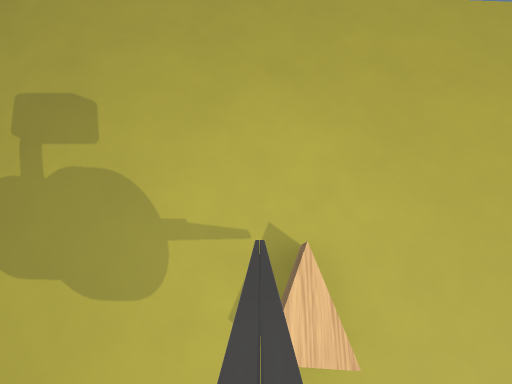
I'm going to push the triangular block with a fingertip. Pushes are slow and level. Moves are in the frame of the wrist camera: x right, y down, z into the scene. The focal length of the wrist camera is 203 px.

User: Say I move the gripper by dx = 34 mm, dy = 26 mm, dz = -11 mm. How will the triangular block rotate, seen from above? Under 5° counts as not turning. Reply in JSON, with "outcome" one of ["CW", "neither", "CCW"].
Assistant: {"outcome": "CW"}

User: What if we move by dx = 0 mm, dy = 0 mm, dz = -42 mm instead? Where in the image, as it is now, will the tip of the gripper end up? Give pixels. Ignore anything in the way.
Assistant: [261, 261]

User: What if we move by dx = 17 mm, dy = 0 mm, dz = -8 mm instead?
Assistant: [284, 245]
